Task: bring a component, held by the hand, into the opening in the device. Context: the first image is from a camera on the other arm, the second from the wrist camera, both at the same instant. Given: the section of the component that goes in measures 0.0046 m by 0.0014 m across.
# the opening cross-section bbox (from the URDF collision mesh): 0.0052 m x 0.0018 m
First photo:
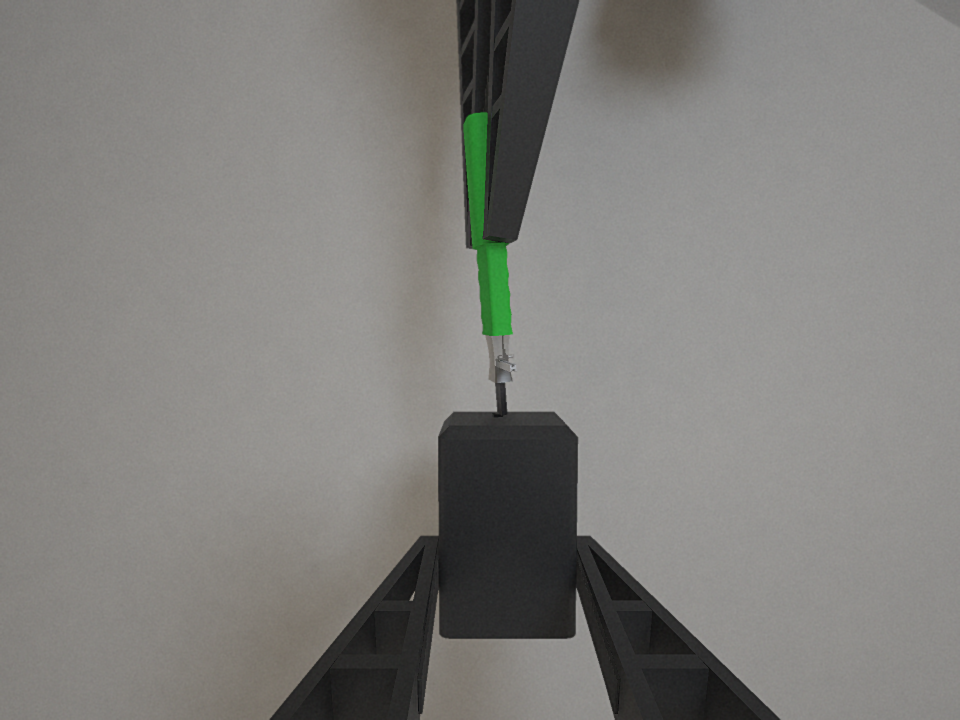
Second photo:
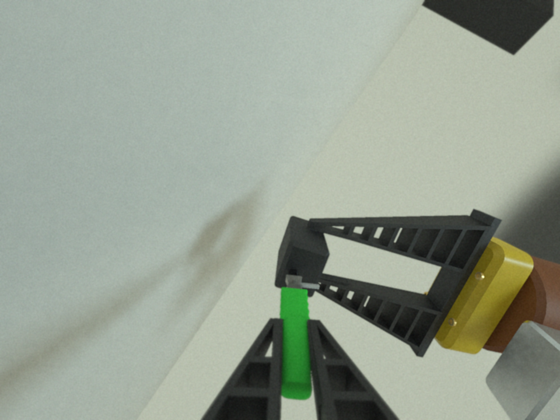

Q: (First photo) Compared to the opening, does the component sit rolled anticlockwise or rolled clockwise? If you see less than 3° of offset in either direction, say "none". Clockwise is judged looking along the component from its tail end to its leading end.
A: anticlockwise

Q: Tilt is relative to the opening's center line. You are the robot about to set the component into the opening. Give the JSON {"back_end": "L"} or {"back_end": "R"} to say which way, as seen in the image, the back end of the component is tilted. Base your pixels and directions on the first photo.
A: {"back_end": "L"}

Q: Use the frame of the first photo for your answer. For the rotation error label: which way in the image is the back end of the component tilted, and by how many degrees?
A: Left, 4°

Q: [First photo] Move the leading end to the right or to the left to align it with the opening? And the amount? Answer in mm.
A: 1 mm left

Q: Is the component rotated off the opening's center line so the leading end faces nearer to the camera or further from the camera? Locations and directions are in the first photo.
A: further
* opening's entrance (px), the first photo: (497, 415)
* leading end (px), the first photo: (502, 413)
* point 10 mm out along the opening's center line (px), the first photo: (497, 370)
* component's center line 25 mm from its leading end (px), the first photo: (494, 300)
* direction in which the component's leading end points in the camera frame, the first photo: [0.08, 0.99, 0.10]
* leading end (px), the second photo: (293, 270)
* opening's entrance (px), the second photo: (294, 272)
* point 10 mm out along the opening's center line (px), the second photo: (294, 283)
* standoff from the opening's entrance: 0 mm
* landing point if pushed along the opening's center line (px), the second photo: (293, 270)
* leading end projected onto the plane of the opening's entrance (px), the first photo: (502, 414)

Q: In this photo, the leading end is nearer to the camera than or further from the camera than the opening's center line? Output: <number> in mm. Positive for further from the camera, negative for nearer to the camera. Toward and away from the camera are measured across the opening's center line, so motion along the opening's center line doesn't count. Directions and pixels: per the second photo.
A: -1

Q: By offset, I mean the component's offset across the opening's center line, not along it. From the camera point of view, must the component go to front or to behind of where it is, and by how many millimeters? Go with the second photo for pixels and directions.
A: To behind, 1 mm
